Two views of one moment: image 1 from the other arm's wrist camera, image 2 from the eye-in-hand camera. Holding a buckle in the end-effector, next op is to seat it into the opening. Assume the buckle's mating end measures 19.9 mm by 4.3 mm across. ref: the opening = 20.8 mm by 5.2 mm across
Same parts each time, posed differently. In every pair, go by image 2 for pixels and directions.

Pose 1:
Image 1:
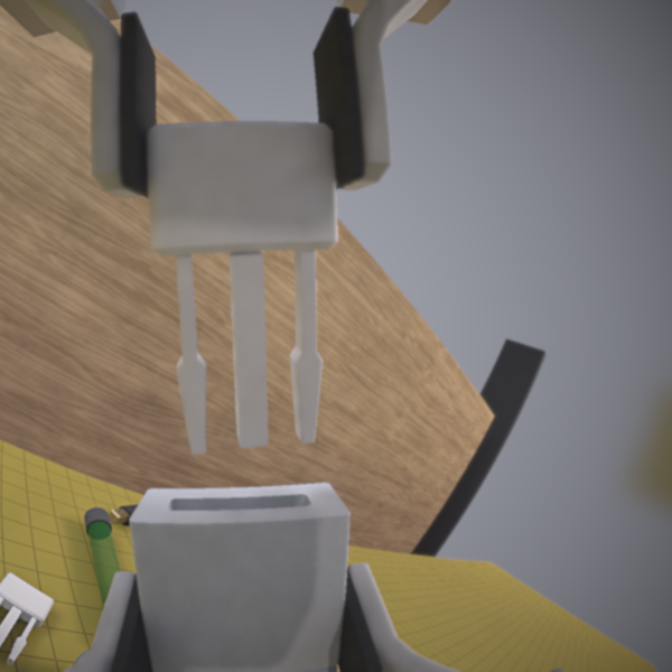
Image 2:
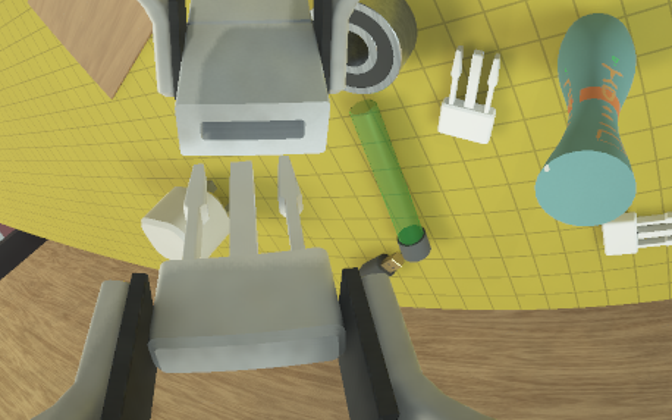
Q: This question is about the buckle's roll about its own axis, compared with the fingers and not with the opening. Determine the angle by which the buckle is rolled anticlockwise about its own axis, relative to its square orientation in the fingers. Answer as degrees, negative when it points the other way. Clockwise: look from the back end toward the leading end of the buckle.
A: 5

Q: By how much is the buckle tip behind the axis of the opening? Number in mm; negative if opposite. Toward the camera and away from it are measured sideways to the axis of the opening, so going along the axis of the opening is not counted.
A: 2

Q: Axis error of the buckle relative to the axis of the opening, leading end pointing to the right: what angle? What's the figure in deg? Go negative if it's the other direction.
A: -1

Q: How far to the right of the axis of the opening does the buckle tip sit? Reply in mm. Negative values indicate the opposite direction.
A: -2

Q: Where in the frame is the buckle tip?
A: (242, 169)

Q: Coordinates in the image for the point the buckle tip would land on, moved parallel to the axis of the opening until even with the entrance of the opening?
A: (241, 136)

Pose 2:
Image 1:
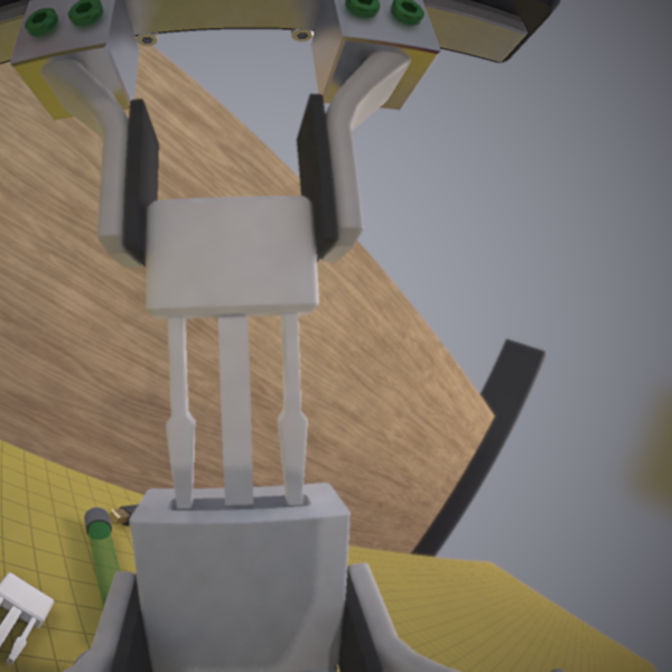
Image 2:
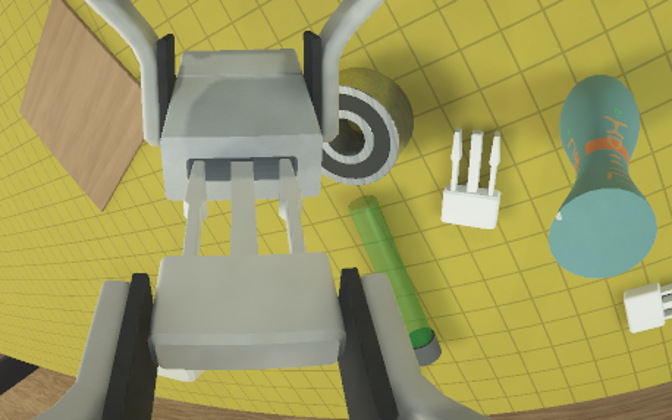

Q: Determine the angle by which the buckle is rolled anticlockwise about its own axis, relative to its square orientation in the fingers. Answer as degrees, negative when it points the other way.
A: 0

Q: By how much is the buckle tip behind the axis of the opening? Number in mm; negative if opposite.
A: 0

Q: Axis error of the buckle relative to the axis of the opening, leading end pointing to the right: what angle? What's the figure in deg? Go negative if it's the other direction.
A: 0

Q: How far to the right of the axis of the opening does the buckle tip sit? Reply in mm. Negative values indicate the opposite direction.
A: 0

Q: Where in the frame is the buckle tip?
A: (242, 169)

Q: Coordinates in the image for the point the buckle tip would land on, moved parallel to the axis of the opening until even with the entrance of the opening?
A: (242, 169)

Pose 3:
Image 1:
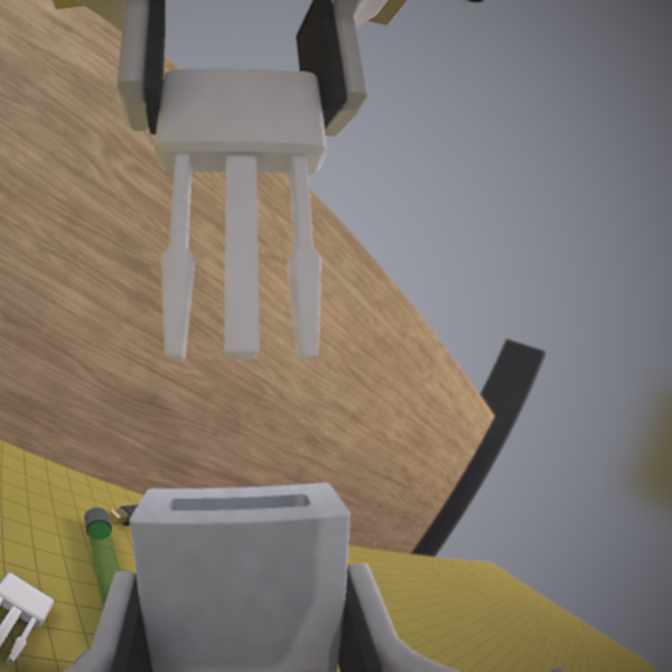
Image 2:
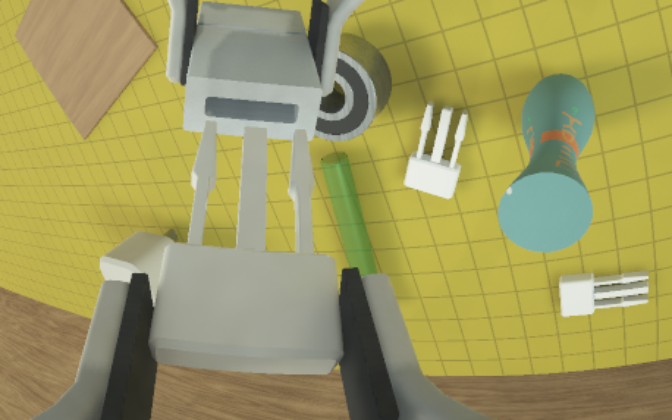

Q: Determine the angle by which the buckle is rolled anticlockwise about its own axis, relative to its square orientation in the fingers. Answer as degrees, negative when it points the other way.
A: -6

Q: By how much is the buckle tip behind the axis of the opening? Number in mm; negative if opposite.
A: -9

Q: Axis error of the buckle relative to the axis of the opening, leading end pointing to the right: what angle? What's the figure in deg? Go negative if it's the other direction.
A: 3

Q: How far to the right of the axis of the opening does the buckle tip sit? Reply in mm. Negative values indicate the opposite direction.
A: 0

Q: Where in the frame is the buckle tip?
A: (254, 134)

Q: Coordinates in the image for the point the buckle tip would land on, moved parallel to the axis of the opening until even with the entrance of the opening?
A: (252, 76)

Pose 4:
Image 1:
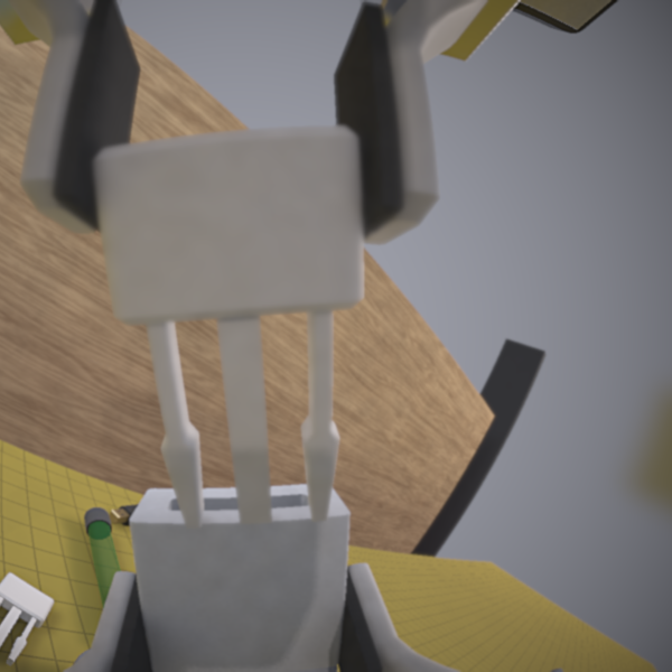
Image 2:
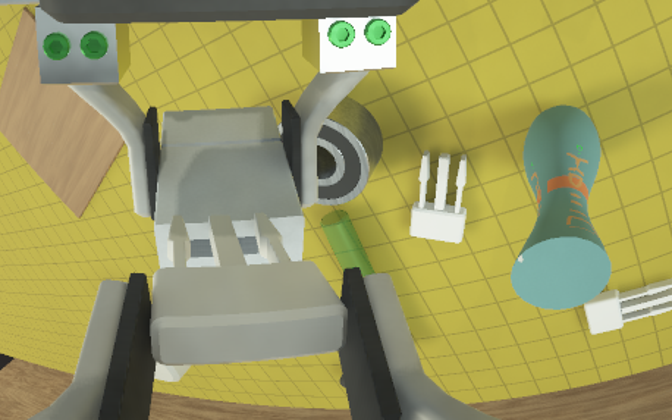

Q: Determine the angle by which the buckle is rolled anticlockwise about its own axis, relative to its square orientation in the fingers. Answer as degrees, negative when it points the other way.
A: -1

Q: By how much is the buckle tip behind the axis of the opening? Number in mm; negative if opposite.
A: -8

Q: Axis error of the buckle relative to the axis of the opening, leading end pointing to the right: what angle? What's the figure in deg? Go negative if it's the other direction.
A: -4

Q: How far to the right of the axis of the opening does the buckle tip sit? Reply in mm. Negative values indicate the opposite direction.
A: -2

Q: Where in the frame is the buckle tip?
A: (218, 224)

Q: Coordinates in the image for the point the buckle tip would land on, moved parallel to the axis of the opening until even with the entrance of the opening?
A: (218, 220)

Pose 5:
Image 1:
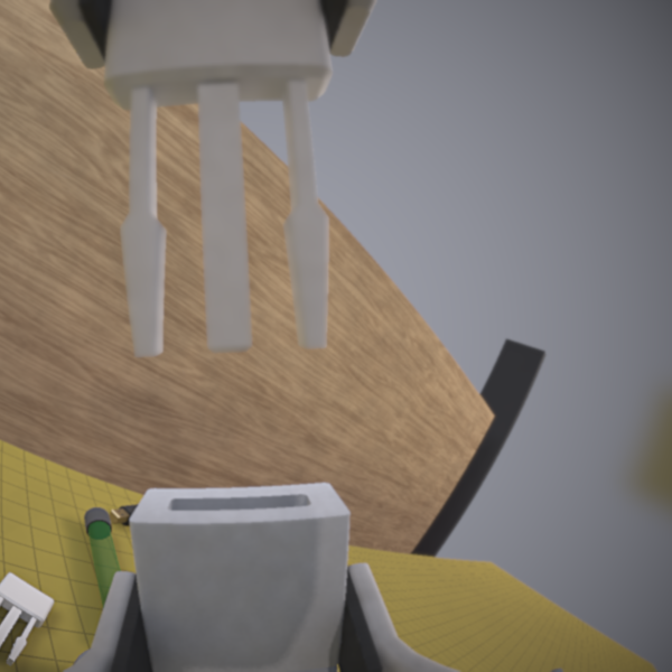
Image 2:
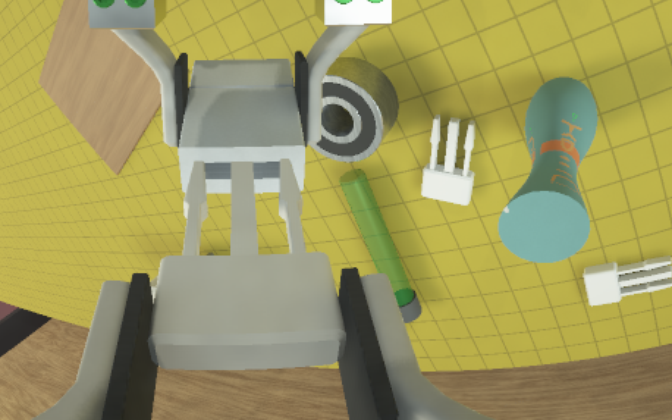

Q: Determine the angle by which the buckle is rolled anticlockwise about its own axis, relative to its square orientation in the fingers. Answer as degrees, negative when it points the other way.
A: 0

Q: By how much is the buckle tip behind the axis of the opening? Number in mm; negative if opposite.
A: -18

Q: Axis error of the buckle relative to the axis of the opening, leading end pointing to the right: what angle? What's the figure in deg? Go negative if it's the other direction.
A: -1

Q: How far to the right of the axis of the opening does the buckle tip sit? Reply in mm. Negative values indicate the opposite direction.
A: 0

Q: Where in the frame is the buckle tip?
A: (242, 169)

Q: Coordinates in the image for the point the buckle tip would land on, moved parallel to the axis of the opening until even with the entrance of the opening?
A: (242, 107)
